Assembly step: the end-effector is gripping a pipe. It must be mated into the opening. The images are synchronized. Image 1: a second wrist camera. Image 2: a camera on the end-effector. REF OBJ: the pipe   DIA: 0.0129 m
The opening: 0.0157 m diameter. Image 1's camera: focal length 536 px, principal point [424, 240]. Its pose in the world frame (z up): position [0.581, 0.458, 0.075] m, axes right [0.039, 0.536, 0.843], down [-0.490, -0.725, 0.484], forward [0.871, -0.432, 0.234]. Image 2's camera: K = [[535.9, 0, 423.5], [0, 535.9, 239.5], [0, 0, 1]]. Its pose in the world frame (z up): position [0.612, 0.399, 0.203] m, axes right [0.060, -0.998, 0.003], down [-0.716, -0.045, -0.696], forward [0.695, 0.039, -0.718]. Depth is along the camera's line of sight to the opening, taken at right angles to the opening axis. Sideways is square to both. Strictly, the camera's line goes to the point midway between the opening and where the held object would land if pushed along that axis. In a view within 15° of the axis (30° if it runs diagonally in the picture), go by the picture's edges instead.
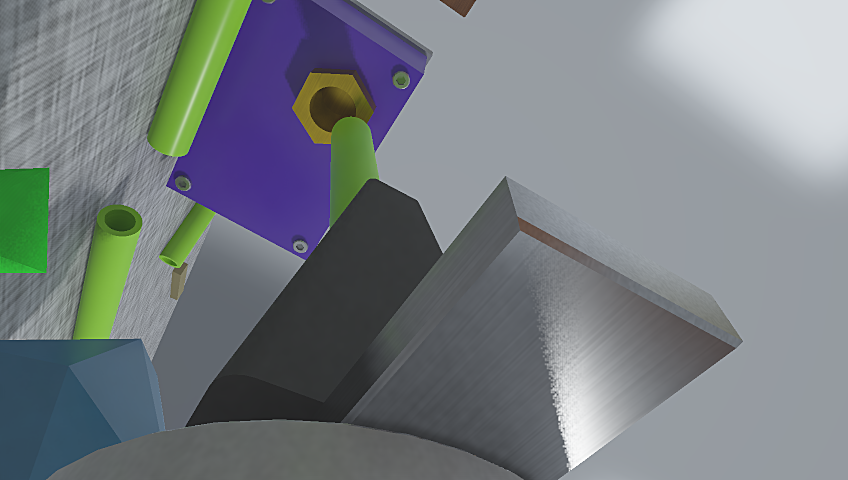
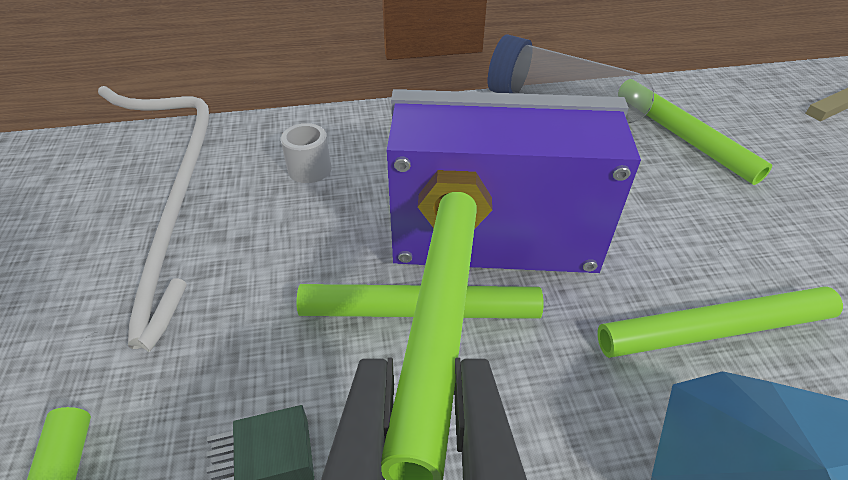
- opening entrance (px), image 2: [454, 208]
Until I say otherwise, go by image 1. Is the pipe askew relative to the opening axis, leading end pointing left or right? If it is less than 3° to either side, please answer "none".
left
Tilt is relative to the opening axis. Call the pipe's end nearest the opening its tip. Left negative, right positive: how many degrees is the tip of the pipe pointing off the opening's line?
-9°
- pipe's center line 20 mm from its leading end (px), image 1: [353, 158]
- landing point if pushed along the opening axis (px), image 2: [458, 189]
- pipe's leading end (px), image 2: [457, 207]
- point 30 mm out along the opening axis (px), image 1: [313, 139]
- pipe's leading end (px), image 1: [351, 136]
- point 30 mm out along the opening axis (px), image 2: [453, 270]
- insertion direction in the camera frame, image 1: [0.04, -0.49, 0.87]
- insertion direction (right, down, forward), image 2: [0.06, -0.72, 0.70]
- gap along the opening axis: 9.8 mm
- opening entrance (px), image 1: [332, 110]
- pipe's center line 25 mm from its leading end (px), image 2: [450, 252]
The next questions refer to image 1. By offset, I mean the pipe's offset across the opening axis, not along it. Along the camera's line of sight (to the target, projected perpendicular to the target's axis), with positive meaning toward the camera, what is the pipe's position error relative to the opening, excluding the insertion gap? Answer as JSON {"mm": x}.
{"mm": -0.8}
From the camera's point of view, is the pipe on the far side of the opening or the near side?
The far side
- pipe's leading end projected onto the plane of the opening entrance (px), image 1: [355, 127]
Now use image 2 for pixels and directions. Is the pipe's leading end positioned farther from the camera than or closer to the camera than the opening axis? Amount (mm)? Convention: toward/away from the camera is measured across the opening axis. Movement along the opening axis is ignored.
9.3 mm closer
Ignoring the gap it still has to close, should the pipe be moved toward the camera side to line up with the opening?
No
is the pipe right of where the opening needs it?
yes
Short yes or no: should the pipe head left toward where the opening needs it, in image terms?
Yes
